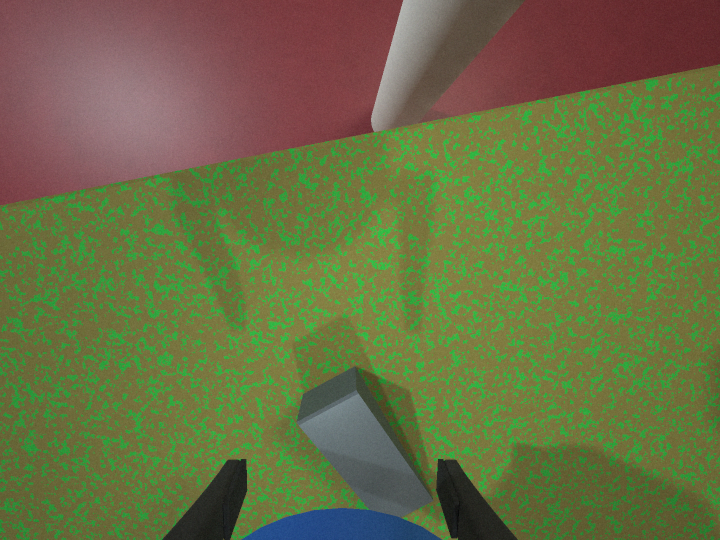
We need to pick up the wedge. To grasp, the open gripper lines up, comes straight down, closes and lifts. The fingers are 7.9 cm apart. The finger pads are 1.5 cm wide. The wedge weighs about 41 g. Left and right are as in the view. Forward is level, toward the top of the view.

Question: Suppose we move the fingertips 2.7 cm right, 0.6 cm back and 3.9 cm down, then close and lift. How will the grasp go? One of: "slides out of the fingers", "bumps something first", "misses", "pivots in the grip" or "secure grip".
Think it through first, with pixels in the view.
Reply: Open fingertips: (318, 433) and (470, 433)
Their height above the table: 1.2 cm
Way in: a finger hits the wedge at (308, 436).
Answer: bumps something first
